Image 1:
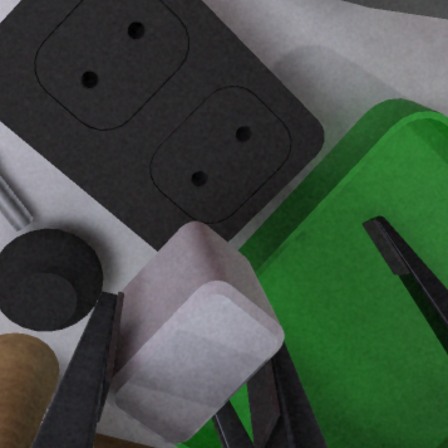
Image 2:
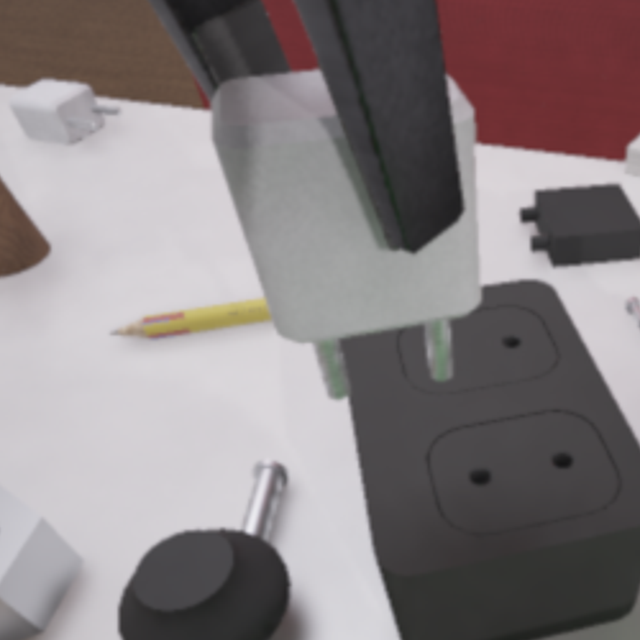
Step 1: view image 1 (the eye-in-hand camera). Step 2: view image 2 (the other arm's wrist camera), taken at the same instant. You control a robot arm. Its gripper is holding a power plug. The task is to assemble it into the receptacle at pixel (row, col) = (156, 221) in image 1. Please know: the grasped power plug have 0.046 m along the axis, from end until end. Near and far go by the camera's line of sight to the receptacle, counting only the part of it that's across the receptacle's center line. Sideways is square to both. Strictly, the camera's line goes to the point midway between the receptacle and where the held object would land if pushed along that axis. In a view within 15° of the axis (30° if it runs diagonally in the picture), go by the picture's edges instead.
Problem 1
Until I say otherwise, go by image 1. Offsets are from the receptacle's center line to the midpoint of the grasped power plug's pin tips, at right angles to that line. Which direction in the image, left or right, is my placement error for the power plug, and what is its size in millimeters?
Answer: Left, 24 mm
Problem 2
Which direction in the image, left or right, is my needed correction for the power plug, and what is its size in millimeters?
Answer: Right, 24 mm
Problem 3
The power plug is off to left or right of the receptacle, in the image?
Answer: Left
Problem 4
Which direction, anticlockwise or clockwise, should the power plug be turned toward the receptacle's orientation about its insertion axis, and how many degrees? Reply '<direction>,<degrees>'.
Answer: clockwise,2
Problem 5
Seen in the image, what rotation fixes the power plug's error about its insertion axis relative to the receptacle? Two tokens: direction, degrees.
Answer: clockwise 2
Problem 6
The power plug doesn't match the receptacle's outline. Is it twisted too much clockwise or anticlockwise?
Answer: anticlockwise
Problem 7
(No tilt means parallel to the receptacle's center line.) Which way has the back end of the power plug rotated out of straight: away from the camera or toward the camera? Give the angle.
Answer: Toward the camera, 2°
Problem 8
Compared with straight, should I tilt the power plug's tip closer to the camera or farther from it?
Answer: Closer to the camera.
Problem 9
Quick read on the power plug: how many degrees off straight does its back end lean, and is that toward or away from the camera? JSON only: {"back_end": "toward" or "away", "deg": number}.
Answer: {"back_end": "toward", "deg": 2}
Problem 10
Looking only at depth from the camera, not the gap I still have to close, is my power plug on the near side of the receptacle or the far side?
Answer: It's on the far side.
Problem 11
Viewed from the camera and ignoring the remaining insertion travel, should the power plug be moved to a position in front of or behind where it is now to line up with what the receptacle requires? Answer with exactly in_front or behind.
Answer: in_front
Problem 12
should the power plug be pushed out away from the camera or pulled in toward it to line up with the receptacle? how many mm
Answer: pulled in toward the camera, 8 mm
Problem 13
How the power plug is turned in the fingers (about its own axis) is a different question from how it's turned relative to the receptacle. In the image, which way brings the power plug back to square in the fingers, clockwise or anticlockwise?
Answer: anticlockwise
